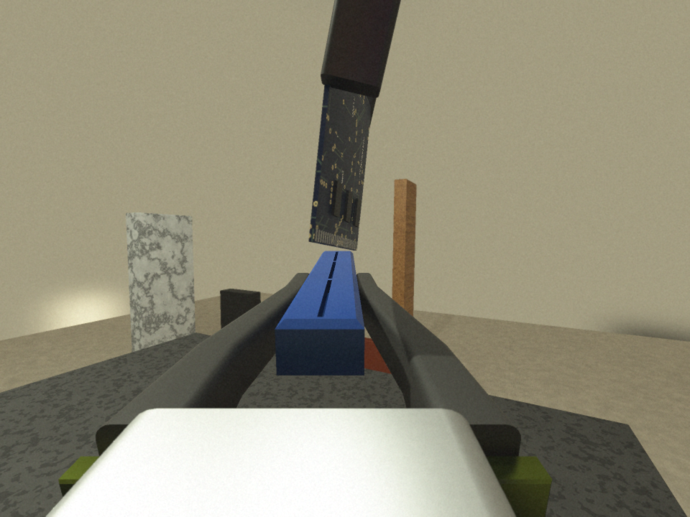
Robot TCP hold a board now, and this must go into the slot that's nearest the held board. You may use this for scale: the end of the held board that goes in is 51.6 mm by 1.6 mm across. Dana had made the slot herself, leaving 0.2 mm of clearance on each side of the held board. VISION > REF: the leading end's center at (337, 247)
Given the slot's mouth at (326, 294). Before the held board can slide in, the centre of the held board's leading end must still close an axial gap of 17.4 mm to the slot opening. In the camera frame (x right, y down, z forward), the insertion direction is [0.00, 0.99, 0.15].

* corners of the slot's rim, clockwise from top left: (327, 280), (332, 280), (323, 316), (317, 316)
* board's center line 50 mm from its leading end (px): (351, 110)
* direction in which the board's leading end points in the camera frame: [-0.10, 0.99, 0.01]
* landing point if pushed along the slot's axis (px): (337, 293)
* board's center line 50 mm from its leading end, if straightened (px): (337, 102)
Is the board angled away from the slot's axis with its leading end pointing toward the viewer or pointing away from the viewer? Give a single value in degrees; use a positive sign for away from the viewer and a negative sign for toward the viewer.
-7.5
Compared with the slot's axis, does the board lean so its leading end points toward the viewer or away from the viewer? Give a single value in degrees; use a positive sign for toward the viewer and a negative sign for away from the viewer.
7.5
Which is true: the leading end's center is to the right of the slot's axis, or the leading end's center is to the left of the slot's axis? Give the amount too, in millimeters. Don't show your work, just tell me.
right, 4.4 mm
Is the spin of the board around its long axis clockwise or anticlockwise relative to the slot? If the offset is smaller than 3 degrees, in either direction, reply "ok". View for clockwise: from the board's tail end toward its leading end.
clockwise
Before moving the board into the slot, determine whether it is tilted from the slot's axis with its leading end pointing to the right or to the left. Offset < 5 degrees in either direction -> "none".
left
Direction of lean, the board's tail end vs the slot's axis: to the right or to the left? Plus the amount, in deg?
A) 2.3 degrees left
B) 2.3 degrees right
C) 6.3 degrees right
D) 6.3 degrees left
C
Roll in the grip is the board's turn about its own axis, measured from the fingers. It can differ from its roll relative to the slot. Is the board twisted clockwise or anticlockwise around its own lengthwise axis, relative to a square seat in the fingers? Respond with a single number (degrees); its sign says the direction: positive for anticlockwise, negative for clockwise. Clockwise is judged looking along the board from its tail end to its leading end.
-16.5
